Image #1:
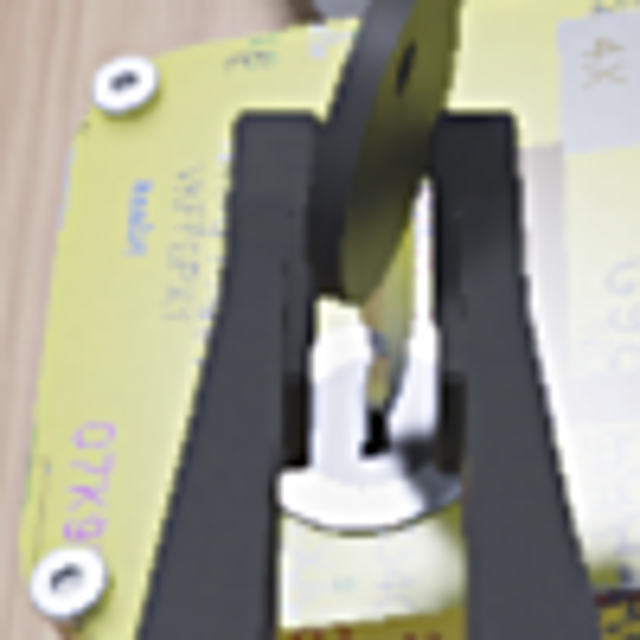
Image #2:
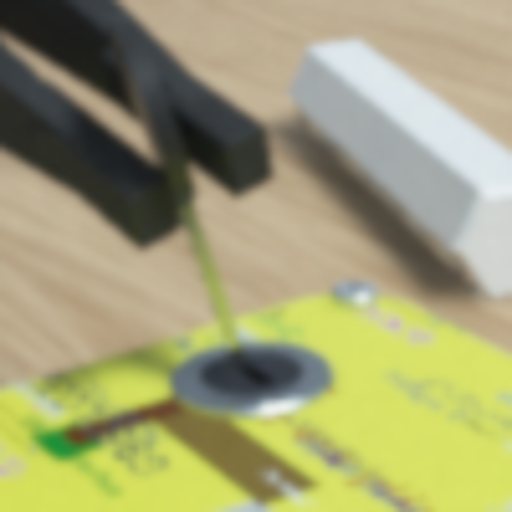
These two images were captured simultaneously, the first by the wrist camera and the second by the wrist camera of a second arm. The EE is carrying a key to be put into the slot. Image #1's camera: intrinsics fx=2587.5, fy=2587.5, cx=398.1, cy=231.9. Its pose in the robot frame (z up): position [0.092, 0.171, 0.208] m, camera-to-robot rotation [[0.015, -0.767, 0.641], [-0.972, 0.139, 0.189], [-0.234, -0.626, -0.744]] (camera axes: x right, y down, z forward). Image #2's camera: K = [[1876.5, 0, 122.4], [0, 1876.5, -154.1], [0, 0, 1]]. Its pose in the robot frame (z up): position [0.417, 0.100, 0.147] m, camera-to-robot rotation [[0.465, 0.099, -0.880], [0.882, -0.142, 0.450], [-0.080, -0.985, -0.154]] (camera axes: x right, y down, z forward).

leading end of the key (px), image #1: (387, 402)
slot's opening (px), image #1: (375, 418)
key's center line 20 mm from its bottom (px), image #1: (386, 259)
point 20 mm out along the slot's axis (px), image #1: (312, 268)
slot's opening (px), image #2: (251, 373)
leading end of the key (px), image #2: (237, 355)
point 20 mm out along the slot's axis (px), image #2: (241, 226)
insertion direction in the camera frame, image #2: [0.08, 0.98, 0.15]
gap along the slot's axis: 2.7 mm
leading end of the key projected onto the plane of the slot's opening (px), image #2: (238, 374)
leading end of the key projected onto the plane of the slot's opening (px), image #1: (395, 421)
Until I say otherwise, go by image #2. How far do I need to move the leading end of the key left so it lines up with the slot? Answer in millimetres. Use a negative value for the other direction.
-1.7
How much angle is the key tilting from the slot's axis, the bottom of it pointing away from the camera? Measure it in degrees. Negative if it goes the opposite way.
3
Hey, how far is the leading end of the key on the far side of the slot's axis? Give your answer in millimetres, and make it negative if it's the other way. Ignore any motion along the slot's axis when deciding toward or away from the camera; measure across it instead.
-0.3
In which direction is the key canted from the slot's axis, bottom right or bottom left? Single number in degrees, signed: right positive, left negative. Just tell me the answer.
14
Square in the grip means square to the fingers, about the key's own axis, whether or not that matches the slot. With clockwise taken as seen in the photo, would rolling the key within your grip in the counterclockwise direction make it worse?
No
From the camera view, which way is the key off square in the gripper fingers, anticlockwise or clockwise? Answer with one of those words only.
clockwise
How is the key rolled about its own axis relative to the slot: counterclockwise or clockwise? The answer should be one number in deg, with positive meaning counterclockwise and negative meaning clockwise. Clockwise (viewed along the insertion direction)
-20
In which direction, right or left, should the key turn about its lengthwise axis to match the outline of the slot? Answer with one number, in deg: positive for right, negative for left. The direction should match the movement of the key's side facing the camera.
20
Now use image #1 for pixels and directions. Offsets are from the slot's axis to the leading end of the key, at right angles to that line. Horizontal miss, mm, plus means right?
1.4 mm
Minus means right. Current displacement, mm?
-1.4 mm
